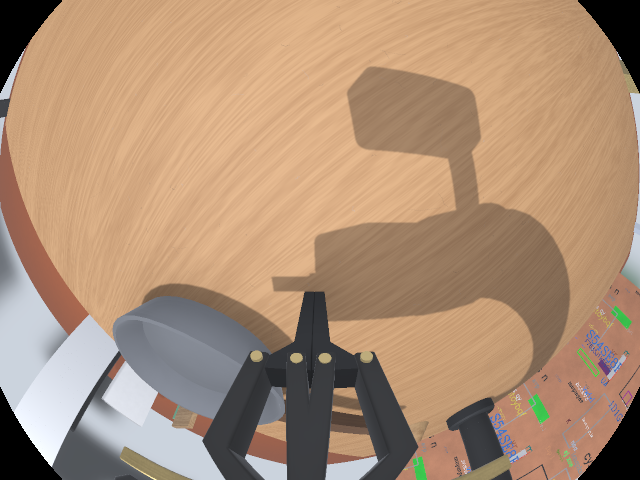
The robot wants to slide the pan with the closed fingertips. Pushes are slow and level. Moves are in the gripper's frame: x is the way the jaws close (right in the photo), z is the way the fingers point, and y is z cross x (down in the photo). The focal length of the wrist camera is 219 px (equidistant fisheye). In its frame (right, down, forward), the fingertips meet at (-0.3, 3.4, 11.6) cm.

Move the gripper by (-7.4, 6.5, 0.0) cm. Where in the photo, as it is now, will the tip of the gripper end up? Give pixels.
(223, 360)

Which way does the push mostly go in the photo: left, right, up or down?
left

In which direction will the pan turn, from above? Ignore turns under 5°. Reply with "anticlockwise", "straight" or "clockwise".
straight

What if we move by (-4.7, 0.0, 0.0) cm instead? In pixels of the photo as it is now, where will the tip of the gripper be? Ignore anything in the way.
(234, 300)

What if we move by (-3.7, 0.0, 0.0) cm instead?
(249, 301)

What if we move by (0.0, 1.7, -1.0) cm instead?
(315, 336)
